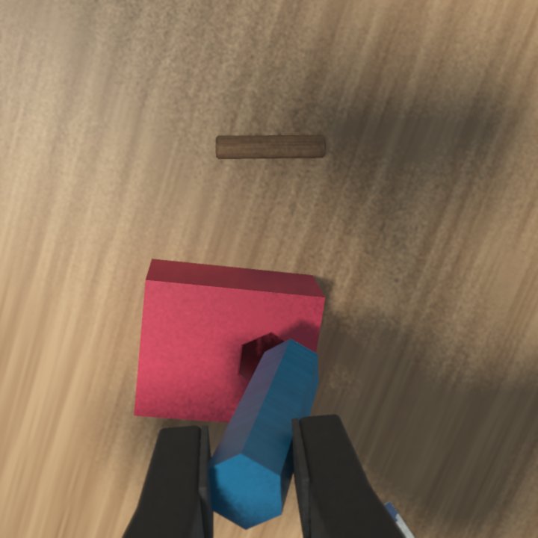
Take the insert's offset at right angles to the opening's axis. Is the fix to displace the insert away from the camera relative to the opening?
Yes

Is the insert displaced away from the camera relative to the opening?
No

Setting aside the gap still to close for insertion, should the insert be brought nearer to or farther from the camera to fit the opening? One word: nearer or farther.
farther

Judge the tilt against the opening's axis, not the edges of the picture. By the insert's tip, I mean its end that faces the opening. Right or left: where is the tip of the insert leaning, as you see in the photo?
right

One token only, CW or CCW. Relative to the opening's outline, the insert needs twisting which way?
CW

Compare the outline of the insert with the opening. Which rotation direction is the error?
Counterclockwise

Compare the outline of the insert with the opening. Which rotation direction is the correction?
Clockwise

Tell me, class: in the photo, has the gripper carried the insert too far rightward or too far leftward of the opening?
It has carried it too far rightward.

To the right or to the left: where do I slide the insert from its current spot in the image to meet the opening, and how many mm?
To the left, 6 mm
